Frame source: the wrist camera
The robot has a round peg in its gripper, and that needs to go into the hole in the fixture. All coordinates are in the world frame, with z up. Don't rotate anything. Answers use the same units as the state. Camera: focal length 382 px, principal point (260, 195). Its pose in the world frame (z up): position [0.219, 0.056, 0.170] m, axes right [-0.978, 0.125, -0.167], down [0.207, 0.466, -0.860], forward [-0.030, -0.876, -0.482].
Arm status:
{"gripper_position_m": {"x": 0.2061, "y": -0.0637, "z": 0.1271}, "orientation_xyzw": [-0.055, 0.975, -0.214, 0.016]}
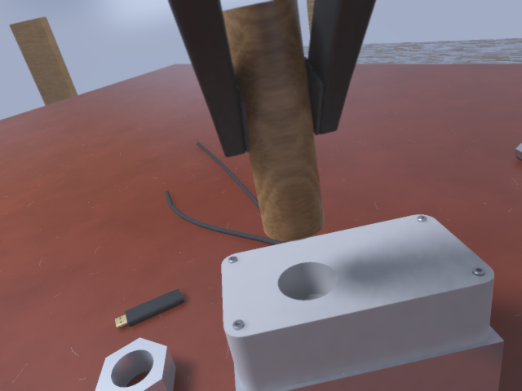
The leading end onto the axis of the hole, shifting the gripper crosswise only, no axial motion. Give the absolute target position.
{"x": 0.2042, "y": -0.0661, "z": 0.1269}
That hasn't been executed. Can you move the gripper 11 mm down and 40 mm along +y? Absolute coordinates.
{"x": 0.2061, "y": -0.0237, "z": 0.1161}
